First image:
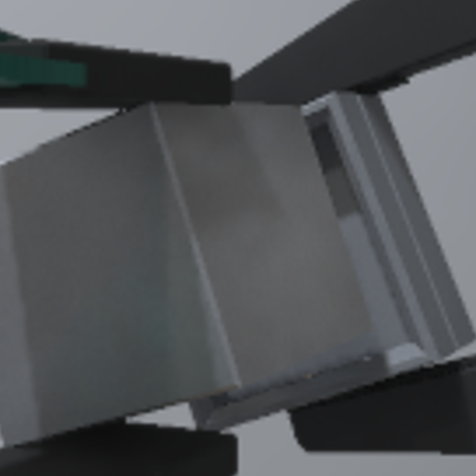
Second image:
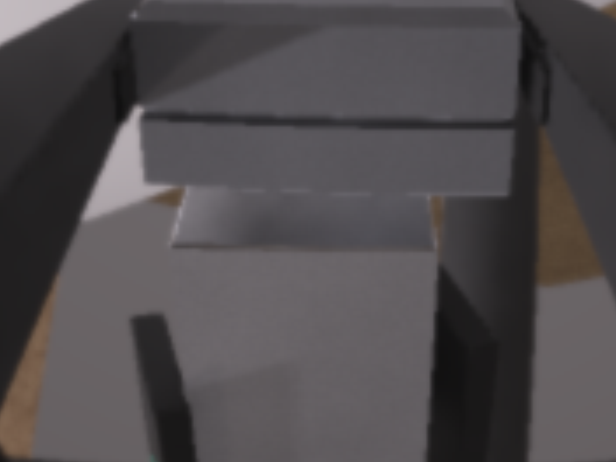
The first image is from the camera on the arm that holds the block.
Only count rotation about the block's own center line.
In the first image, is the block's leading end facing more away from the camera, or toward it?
away
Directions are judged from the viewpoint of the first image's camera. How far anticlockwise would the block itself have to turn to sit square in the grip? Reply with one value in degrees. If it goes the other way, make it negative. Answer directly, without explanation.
-18
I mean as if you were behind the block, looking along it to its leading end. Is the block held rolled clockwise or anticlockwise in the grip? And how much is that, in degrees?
18° anticlockwise
